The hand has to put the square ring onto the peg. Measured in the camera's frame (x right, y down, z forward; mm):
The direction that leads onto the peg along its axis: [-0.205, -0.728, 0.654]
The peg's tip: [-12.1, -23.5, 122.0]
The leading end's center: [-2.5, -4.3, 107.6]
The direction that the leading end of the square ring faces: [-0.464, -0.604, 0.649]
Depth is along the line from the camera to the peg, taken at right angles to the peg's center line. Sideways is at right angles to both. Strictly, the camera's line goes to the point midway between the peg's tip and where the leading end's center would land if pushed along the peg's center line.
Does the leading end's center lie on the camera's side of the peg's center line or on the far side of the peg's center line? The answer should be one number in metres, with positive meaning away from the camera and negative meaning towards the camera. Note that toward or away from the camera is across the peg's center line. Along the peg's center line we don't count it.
+0.0027
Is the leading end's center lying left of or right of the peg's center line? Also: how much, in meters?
0.0042 m right
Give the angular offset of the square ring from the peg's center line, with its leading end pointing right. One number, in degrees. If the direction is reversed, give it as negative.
-16
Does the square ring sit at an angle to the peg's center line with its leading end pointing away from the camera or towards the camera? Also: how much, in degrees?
2° away
